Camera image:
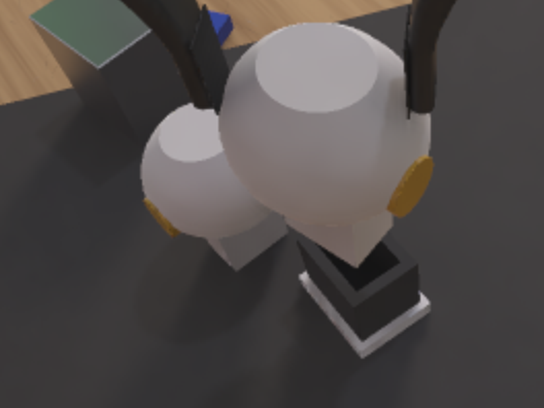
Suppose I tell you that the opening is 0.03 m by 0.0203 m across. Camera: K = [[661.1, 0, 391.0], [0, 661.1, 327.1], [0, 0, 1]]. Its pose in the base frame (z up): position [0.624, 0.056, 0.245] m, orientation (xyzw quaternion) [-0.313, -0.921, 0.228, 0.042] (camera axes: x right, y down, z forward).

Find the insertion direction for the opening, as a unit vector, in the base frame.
[0.00, 0.00, -1.00]

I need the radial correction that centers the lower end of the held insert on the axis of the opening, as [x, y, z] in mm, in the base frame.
[-6.5, -5.1, 0.0]

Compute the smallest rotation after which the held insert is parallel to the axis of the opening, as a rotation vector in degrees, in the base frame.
[4, 1, 0]

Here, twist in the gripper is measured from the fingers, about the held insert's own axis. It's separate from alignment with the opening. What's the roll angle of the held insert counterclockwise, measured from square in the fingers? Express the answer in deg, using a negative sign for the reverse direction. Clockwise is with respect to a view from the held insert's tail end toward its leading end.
-31

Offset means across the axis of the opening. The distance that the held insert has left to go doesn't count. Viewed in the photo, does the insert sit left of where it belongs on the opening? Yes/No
Yes

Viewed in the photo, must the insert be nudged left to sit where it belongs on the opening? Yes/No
No

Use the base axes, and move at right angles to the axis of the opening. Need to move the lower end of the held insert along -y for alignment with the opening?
yes

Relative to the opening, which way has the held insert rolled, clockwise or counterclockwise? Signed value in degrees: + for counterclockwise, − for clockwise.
18

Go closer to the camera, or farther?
Farther.

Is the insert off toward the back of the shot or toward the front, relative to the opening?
Toward the front

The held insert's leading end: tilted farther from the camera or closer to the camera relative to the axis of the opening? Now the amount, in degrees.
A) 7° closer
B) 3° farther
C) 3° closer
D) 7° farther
B

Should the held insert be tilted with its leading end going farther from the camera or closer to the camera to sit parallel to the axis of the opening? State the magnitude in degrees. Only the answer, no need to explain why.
3° closer

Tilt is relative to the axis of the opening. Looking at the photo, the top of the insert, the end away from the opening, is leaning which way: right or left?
right

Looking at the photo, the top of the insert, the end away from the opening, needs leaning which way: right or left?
left

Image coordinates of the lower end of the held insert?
(339, 226)

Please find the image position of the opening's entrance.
(355, 250)

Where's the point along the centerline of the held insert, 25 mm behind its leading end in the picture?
(332, 180)

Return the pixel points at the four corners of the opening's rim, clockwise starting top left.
(311, 238), (354, 211), (401, 262), (356, 292)

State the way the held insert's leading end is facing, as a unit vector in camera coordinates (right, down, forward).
[0.01, 0.41, 0.91]

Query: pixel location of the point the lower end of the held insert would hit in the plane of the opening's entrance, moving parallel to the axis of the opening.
(349, 268)

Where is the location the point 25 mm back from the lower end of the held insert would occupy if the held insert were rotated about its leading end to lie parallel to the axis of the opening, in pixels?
(328, 177)
